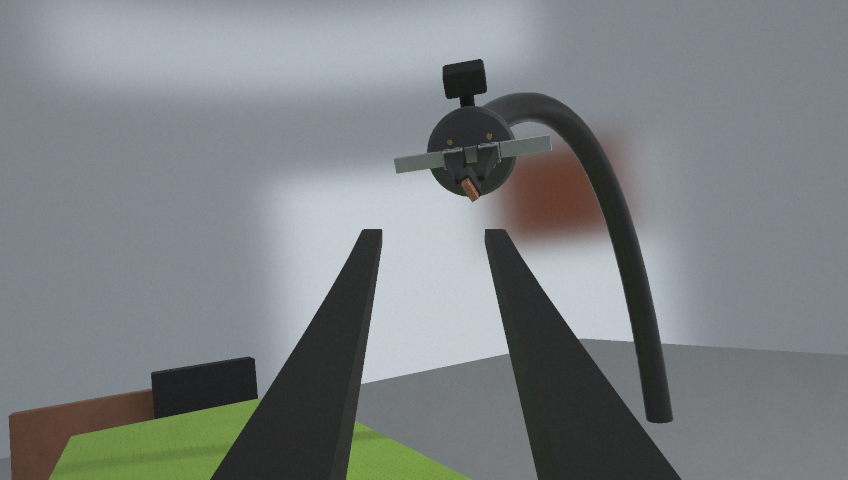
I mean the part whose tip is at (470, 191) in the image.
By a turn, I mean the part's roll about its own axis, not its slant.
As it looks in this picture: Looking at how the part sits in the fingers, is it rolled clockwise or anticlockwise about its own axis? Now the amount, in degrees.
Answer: anticlockwise, 24°
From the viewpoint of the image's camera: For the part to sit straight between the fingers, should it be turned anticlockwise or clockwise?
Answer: clockwise
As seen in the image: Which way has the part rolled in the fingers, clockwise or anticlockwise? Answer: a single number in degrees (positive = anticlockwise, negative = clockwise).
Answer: 24
